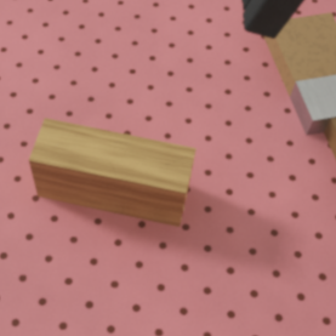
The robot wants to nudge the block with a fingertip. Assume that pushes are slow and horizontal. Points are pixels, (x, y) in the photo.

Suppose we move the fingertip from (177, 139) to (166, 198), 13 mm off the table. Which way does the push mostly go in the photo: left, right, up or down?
down

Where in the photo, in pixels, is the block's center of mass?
(113, 173)

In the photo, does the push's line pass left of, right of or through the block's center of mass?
Right of it

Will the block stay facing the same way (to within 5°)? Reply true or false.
false
